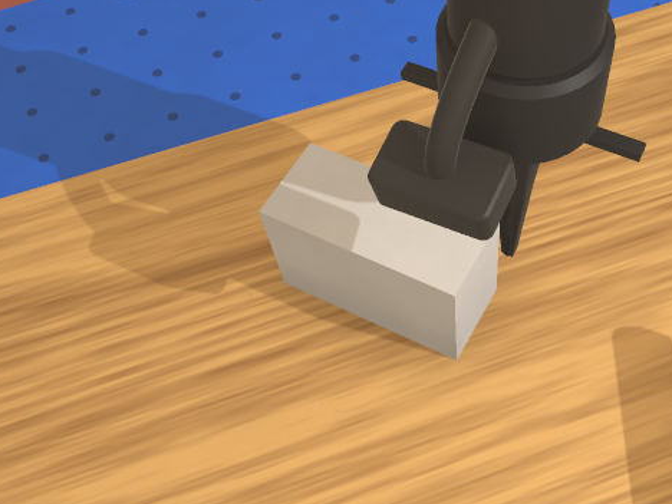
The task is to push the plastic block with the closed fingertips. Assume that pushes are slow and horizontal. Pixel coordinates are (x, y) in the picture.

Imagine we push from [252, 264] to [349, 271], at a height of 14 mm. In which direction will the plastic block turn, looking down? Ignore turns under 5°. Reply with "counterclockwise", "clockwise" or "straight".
straight
